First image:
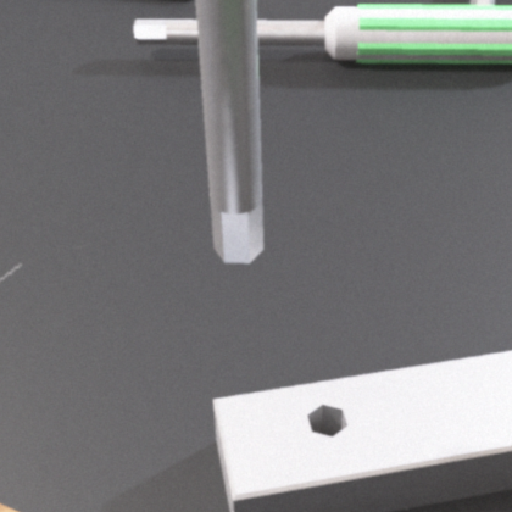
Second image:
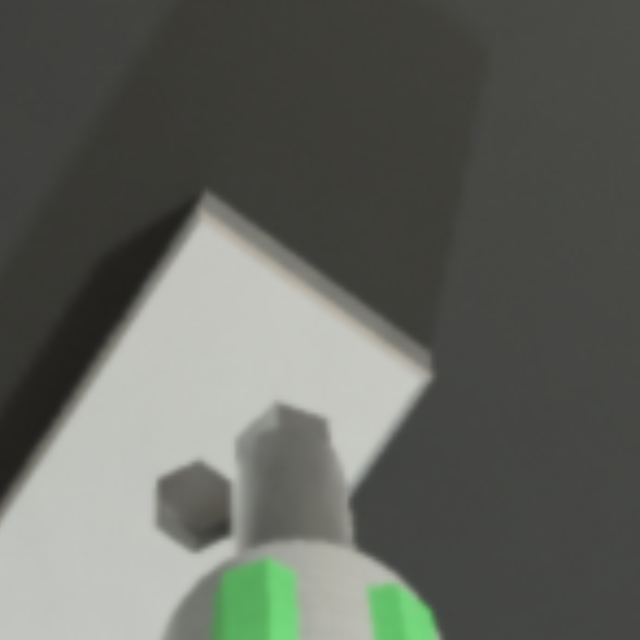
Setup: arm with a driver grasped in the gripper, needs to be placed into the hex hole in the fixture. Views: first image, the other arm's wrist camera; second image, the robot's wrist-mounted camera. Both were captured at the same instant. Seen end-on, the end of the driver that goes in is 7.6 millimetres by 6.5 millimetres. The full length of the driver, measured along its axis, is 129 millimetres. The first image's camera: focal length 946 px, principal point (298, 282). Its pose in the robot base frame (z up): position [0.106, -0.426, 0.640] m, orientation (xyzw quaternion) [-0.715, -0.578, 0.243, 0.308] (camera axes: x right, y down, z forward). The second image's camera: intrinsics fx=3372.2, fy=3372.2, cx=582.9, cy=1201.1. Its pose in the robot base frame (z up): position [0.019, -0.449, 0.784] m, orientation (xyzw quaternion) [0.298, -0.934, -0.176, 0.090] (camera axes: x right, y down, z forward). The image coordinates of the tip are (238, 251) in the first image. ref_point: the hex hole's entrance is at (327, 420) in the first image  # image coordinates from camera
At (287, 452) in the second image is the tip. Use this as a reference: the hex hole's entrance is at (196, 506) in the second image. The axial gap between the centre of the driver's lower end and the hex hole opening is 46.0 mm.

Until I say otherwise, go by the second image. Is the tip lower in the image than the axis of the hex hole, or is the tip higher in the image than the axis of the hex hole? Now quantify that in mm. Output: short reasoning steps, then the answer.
Tip at (287, 452), hex hole at (196, 506)
Gap along the axis ≈ 46.0 mm
Pushed straight in, it lands at (297, 353)
Its miss has a component of 151.9 px up in the image
Scale that way ≈ 12.11 px/mm
Offset = 151.9 / 12.11 = 12.5 mm
Answer: 12.5 mm higher
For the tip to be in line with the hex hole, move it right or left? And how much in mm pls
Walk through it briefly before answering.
Tip at (287, 452), hex hole at (196, 506)
Gap along the axis ≈ 46.0 mm
Pushed straight in, it lands at (297, 353)
Its miss has a component of 106.6 px right
Scale that way ≈ 12.01 px/mm
Offset = 106.6 / 12.01 = 8.9 mm
Answer: 8.9 mm left
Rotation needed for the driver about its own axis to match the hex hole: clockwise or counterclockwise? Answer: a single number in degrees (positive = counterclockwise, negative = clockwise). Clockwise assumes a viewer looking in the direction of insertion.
-16
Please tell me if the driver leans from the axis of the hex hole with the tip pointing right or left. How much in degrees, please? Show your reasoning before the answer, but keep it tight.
Tip at (287, 452)
30 mm back along its center line: (293, 549)
If it were straight, that would be at (279, 538)
The difference has a component of 13.8 px right
At about 16.13 px/mm, that's 13.8 / 16.13 = 0.9 mm
Its back end leans asin(0.9 / 30) = 2° that way, so its tip points left
Answer: 2° left
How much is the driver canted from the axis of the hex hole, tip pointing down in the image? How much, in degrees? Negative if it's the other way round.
-1
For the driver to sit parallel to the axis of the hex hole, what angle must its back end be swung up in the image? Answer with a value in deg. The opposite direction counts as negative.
1
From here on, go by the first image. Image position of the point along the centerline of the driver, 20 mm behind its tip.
(233, 140)
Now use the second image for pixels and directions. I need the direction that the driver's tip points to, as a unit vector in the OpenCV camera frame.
[-0.09, -0.40, 0.91]
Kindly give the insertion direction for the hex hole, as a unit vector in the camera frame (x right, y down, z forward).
[-0.06, -0.38, 0.92]
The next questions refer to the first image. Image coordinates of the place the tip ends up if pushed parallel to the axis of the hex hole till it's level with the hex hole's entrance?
(247, 435)
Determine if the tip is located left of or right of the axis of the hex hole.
Left
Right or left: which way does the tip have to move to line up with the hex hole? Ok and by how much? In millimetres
15.0 mm right
